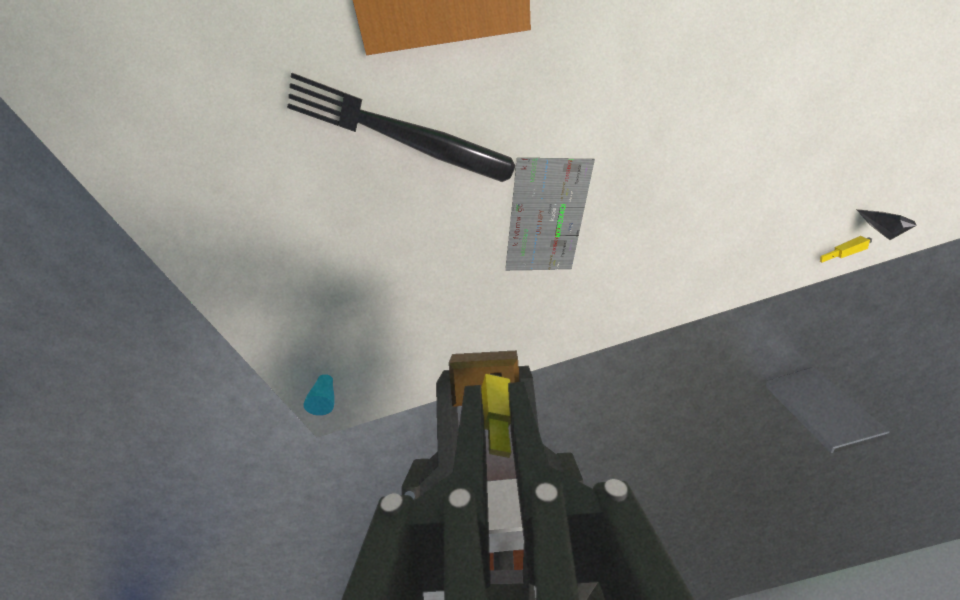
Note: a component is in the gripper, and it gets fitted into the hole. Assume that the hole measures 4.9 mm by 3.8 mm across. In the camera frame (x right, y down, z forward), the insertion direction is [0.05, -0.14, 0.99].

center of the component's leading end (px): (494, 378)
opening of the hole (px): (495, 377)
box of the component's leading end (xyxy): [488, 374, 500, 382]
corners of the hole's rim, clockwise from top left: (489, 373), (501, 372), (501, 381), (490, 381)
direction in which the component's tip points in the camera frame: [0.00, -0.37, 0.93]
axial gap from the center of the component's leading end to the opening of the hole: 11.9 mm
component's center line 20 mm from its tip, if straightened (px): (493, 397)
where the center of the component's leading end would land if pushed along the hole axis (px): (494, 369)
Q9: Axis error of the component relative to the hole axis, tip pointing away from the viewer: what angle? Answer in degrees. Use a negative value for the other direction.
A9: -14
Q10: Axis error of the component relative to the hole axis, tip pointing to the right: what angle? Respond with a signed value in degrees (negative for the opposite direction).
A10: -3
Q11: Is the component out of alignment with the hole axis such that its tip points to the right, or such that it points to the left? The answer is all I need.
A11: left
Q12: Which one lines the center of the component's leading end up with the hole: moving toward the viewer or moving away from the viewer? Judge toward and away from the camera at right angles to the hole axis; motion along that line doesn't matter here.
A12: away
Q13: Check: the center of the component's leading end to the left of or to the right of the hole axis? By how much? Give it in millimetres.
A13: left, 0.6 mm
